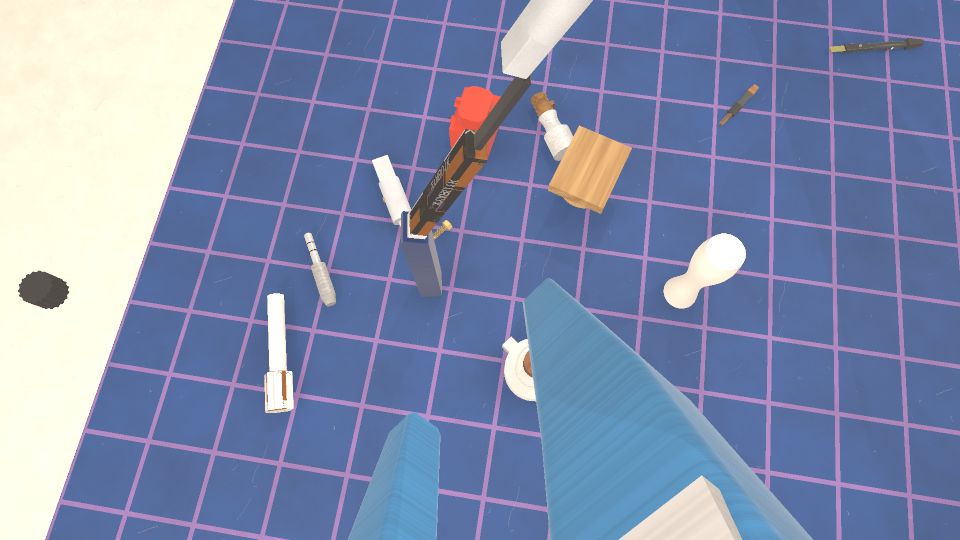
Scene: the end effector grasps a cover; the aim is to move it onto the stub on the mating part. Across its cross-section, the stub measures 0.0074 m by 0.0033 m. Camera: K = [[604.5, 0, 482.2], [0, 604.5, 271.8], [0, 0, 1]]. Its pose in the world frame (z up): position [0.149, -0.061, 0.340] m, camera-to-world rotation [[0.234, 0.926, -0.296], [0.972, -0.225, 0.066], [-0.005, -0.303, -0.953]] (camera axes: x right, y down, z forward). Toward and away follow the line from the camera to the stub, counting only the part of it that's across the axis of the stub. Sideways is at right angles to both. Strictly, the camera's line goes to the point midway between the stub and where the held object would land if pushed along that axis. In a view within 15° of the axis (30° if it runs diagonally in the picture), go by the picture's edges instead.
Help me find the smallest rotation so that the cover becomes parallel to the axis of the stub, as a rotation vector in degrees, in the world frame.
[3, -1, 0]

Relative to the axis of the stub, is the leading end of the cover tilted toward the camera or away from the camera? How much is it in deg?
Toward, 2 deg

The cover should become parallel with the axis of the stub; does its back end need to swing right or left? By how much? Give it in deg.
Left, 3 deg

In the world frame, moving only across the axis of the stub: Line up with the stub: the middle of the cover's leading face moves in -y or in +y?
+y

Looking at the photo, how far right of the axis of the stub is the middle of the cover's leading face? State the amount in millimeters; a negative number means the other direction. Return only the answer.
-7.4

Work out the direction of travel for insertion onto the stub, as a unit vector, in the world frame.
[-0.07, -0.36, -0.93]

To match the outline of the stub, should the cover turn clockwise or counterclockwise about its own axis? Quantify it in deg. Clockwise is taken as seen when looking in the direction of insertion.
0 deg

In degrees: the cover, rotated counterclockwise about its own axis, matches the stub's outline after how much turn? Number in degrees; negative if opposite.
0
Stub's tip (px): (527, 74)
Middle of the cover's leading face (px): (513, 60)
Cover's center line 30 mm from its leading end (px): (554, 8)
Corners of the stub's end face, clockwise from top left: (525, 67), (529, 68), (530, 80), (526, 79)
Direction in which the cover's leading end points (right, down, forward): [-0.42, 0.29, 0.86]
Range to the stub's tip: 24.8 cm
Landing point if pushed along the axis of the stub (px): (511, 63)
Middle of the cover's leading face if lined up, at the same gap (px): (529, 71)
